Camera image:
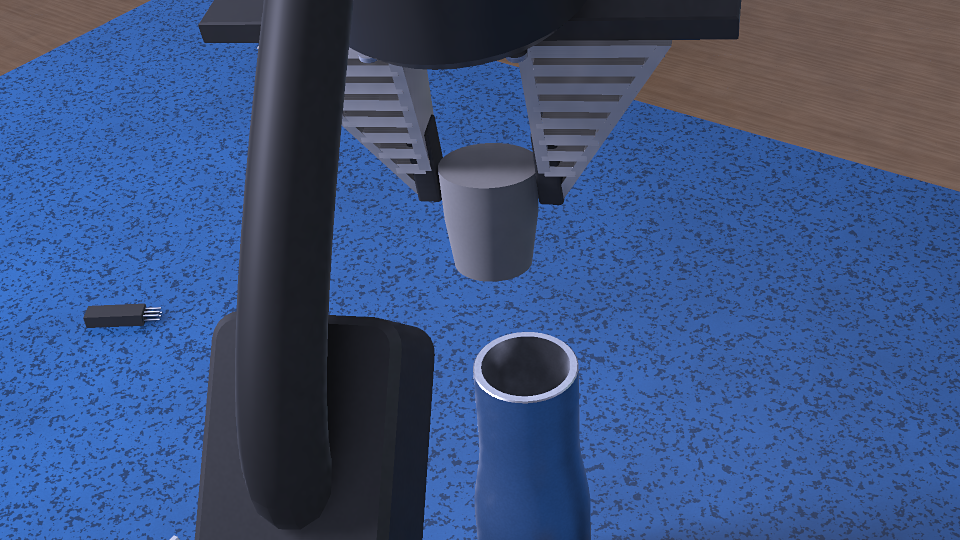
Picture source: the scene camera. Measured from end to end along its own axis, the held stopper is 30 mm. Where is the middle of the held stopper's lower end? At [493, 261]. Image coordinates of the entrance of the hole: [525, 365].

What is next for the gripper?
Tilt the held stopper's top 6° toward the camera, pivoting on its lower end. Move the held stopper 7 mm right and 1 mm toward the camera. Then guide it straight in.
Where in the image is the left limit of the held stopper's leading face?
[455, 263]
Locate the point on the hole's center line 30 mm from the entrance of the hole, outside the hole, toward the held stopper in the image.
[521, 285]
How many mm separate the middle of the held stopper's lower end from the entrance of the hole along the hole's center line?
38 mm
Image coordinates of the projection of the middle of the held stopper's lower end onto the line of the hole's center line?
[520, 262]
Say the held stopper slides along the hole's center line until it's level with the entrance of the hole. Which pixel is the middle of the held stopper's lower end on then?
[500, 363]
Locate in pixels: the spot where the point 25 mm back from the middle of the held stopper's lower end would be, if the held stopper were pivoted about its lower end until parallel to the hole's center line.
[488, 185]
